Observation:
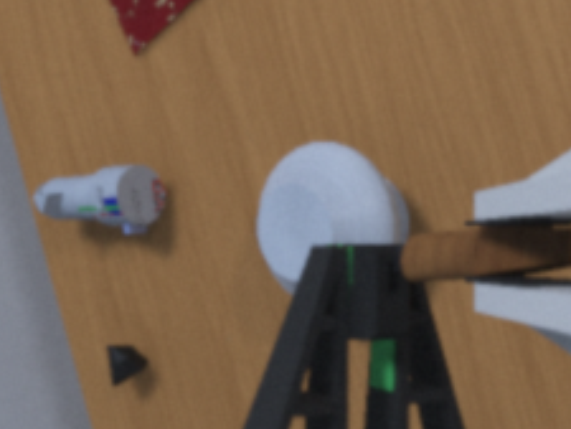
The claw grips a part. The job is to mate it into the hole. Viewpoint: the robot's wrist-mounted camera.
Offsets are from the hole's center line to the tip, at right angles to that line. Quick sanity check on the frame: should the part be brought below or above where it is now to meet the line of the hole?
Below
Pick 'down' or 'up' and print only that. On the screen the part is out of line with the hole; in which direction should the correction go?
down
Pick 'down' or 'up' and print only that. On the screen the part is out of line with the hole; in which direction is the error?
up
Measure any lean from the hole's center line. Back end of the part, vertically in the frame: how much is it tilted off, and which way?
3°, up
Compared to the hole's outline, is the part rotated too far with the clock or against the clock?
with
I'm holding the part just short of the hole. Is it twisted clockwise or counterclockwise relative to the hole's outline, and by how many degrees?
Clockwise, 13 degrees.
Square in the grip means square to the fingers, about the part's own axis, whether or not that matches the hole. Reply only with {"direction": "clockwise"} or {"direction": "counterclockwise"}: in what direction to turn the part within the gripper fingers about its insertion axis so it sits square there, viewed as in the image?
{"direction": "counterclockwise"}
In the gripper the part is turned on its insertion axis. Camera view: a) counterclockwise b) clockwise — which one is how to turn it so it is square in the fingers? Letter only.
a
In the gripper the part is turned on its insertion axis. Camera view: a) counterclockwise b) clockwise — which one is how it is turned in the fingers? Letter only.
b
